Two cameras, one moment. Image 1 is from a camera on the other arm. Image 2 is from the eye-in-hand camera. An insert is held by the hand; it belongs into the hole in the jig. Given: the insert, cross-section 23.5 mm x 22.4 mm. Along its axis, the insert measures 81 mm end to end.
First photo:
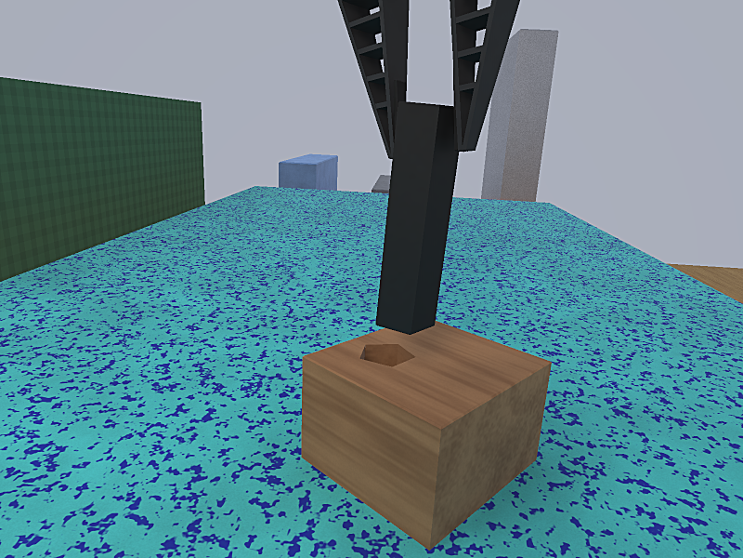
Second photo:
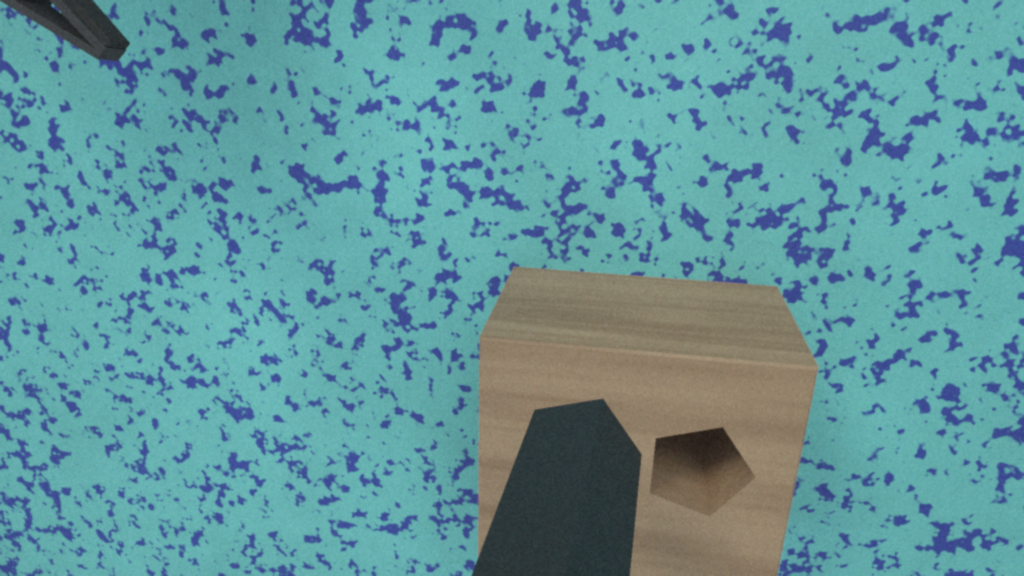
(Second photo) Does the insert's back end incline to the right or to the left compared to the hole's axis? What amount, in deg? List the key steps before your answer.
Leading end at x=581, y=444
30 mm back along its center line: x=558, y=541
If it were straight, that would be at x=568, y=542
The difference has a component of 10.4 px to the left
At about 5.91 px/mm, that's 10.4 / 5.91 = 1.8 mm
Its back end leans asin(1.8 / 30) = 3° that way, so its leading end points to the right
Answer: Left, 3°

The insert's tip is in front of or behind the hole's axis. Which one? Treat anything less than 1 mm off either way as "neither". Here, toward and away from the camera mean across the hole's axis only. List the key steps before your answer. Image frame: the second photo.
The second photo: leading end at x=581, y=444, hole at x=698, y=471
The first photo: leading end at x=402, y=322, hole at x=386, y=353
Let g be the gap along the axis, d the offset away from the second photo's camera, and s the offset to the right in the second photo
s ≈ -26.1 mm
In the second photo it looks -7.0 mm out along the axis: 0.57 g + 0.82 d + 0.1 s = -7.0
In the first photo it looks 12.7 mm out along the axis: 0.91 g + 0.33 d + 0.24 s = 12.7
Solving: g = 30.5 mm, d = -26.5 mm
Answer: In front
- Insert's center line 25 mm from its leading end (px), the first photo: x=410, y=261
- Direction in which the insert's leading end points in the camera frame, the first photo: [-0.09, 0.94, 0.32]
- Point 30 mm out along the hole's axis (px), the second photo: x=709, y=552
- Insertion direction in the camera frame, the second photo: [0.16, -0.36, 0.92]
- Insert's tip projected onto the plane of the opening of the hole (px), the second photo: x=590, y=376
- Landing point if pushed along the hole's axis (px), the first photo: x=398, y=392
